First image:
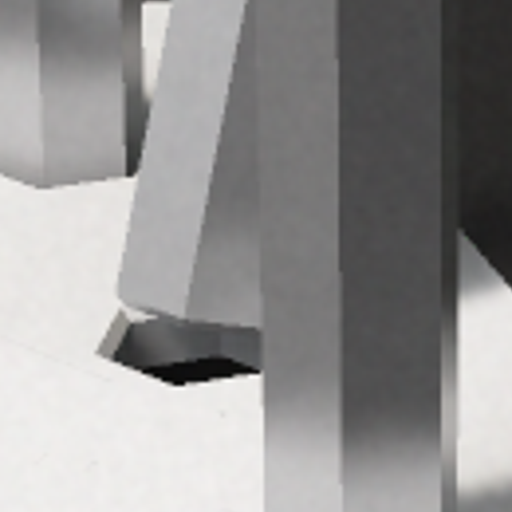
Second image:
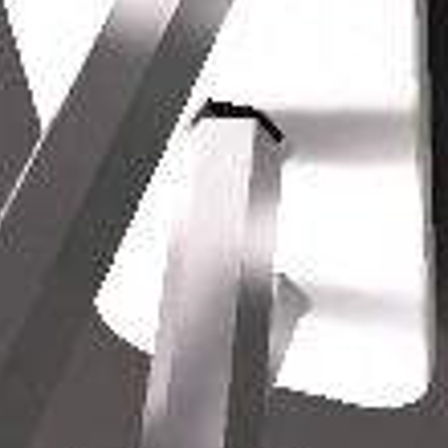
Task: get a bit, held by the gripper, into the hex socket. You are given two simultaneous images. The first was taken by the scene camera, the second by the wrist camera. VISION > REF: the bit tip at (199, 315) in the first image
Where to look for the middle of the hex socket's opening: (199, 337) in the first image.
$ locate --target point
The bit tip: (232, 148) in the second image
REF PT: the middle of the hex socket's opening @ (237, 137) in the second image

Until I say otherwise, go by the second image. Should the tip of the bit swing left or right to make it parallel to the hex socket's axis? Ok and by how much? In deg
Right, 11°
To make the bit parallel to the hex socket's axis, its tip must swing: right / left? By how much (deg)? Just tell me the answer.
Right, 11°
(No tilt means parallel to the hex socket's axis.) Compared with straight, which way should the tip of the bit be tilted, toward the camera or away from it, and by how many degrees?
Toward the camera, 15°
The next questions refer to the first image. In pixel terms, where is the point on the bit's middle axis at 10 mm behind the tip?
(237, 122)
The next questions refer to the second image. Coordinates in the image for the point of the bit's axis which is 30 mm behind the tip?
(205, 401)
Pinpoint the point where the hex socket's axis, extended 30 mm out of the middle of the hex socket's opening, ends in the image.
(116, 414)
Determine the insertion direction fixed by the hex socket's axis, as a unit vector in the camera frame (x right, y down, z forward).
[0.27, -0.79, 0.54]
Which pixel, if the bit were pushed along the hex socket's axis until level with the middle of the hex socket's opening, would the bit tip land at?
(237, 137)
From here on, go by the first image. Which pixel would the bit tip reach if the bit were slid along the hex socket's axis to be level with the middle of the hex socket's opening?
(199, 338)
